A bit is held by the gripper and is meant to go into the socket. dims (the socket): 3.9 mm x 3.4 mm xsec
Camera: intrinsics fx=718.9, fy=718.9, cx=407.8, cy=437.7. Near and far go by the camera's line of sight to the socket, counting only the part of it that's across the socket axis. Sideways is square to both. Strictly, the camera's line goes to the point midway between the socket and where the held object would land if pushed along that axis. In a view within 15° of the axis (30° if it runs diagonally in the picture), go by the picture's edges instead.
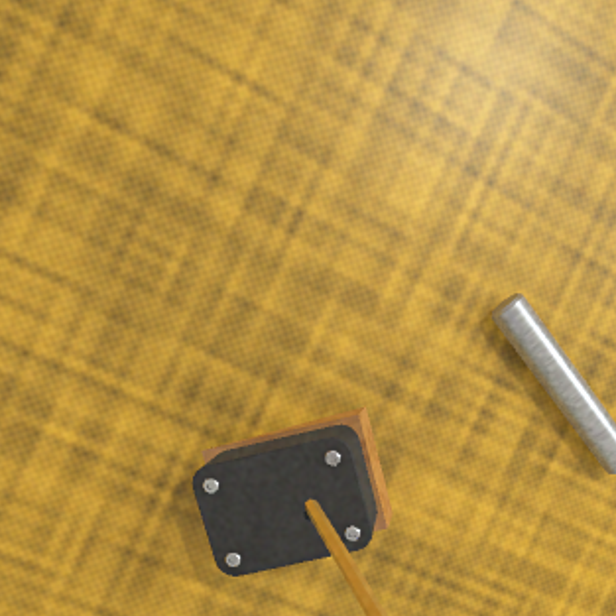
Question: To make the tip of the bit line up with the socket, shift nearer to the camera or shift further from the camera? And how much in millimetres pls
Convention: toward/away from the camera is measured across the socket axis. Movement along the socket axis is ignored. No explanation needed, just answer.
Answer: further, 10.9 mm
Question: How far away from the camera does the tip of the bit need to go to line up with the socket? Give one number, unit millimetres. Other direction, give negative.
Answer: 10.9
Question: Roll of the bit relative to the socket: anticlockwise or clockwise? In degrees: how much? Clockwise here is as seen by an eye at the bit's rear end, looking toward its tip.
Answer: Hard to tell from this view: probably between 43 degrees clockwise and 4 degrees clockwise. I'd look again from closer, or from another side.
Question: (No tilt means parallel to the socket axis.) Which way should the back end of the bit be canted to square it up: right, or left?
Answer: It should be canted left.
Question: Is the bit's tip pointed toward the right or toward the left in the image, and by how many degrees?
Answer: Toward the left, 24°
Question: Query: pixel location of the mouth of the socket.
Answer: (310, 514)
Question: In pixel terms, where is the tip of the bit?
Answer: (310, 504)
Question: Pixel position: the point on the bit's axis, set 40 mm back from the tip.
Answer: (362, 592)
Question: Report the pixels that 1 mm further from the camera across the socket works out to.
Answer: 3.5
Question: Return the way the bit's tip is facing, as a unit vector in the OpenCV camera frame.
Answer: [-0.36, -0.33, 0.87]
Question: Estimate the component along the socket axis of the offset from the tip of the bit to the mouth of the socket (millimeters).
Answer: 23.7 mm
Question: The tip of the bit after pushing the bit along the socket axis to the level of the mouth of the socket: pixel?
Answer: (325, 479)
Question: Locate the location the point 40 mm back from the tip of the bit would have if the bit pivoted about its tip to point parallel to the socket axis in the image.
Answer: (275, 569)
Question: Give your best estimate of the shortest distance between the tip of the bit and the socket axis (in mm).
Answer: 10.9 mm
